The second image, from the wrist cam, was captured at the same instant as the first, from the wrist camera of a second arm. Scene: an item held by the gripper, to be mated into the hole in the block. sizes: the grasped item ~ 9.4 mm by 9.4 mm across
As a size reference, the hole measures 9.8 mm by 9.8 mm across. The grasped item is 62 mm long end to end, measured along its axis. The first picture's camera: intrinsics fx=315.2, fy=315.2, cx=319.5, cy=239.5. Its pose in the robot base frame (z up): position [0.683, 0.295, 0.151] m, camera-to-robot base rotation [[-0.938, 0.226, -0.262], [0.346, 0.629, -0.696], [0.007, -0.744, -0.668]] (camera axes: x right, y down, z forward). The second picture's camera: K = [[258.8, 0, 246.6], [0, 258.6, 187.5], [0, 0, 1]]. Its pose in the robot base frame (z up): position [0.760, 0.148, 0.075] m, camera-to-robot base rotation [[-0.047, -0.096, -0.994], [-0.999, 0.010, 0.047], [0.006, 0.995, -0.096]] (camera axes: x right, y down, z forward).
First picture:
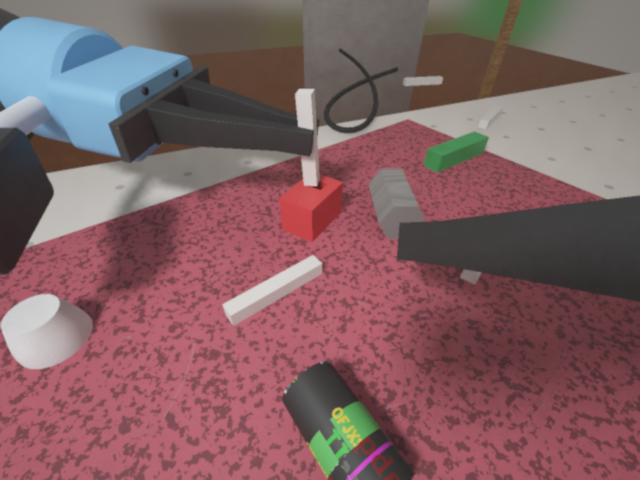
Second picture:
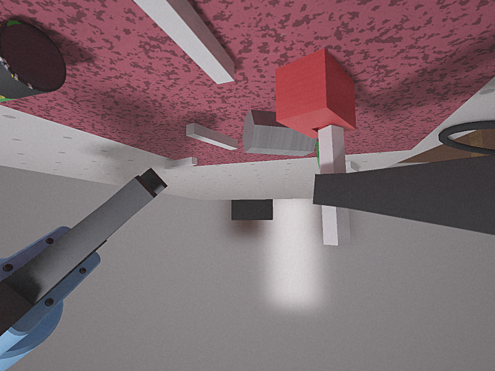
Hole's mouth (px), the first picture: (318, 185)
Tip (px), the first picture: (311, 182)
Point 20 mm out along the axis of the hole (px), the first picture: (318, 159)
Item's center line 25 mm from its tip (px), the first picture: (309, 150)
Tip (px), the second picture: (330, 129)
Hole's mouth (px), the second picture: (322, 129)
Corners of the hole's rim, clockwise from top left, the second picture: (310, 128), (327, 124), (334, 129), (318, 132)
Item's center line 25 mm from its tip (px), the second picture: (333, 173)
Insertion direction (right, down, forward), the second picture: [-0.01, -1.00, 0.10]
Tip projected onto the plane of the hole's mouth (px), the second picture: (330, 126)
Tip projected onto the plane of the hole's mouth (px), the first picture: (311, 183)
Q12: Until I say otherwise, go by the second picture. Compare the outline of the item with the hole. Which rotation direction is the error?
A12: Counterclockwise
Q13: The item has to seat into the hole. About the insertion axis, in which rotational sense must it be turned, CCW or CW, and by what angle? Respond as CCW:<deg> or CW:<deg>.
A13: CW:20
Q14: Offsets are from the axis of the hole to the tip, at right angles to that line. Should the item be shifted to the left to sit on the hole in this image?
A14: Yes
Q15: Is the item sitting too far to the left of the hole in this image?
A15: No
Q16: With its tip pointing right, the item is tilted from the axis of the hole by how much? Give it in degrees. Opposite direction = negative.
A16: -1
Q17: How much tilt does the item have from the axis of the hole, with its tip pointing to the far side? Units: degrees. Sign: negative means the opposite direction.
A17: 3
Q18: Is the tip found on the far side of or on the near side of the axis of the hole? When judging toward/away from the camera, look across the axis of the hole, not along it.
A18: Near side
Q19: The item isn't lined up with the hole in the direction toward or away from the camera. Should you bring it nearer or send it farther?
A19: Farther
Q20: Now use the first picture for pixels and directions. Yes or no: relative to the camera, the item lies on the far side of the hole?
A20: Yes
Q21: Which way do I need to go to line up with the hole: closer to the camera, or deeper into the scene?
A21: Closer to the camera.
